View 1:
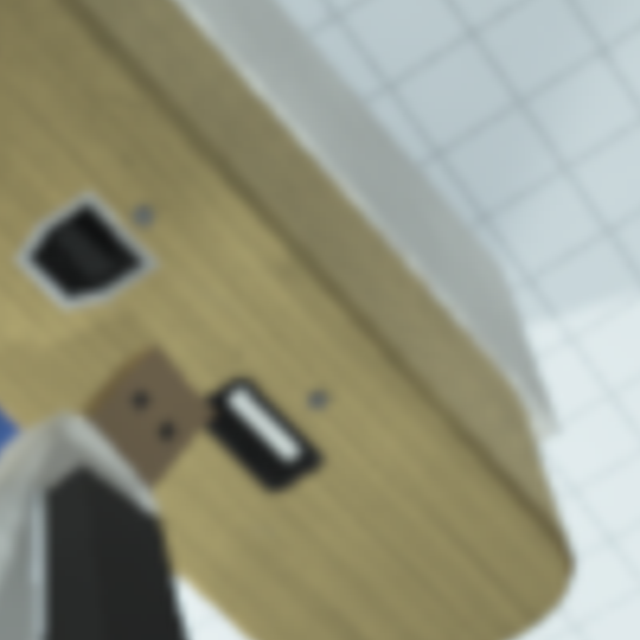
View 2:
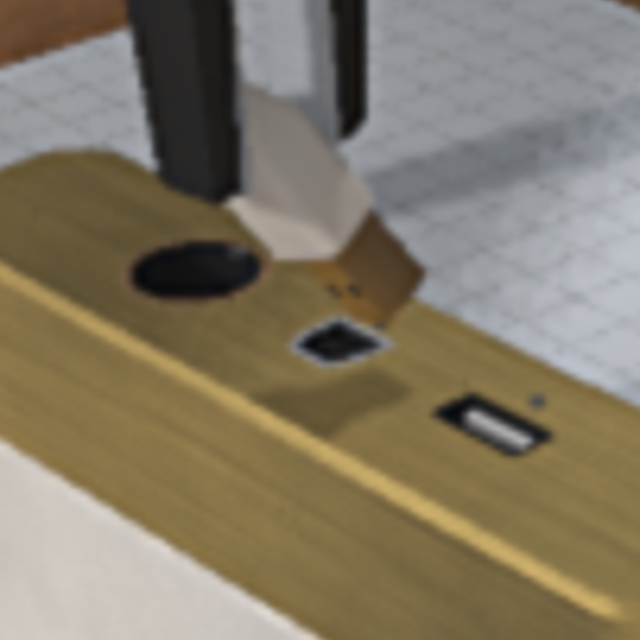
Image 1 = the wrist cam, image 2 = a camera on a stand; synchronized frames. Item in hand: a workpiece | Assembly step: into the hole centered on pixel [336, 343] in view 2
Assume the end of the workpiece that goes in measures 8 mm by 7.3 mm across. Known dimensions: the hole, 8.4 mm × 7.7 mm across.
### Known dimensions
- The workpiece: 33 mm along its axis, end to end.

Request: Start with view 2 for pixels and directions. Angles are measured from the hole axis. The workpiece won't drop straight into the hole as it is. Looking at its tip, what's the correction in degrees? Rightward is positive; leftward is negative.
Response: -33°
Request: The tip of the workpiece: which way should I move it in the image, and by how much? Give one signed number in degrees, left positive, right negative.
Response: 33°
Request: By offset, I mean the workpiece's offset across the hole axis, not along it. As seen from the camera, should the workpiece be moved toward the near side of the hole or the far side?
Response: far
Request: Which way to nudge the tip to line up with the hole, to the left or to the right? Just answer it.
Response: Left
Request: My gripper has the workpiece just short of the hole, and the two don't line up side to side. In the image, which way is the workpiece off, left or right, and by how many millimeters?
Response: Right, 6.4 mm
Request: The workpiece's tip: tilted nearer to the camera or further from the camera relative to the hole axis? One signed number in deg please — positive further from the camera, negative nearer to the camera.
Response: 7
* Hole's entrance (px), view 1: [82, 256]
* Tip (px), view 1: [160, 388]
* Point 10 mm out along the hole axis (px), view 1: [88, 322]
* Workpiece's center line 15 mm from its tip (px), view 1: [70, 496]
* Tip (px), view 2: [390, 299]
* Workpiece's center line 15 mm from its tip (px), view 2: [310, 210]
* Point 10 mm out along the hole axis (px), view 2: [331, 266]
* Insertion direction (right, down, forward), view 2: [0.04, 0.90, 0.42]
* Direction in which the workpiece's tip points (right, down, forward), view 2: [0.58, 0.68, 0.45]
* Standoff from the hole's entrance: 0.93 cm
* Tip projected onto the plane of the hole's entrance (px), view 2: [394, 372]
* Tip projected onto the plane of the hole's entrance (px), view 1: [153, 325]
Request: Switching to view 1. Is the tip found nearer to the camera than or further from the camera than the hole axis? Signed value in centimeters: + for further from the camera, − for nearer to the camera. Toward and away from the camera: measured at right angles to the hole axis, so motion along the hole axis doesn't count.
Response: 0.84
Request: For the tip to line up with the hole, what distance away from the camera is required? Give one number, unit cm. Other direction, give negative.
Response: -0.84
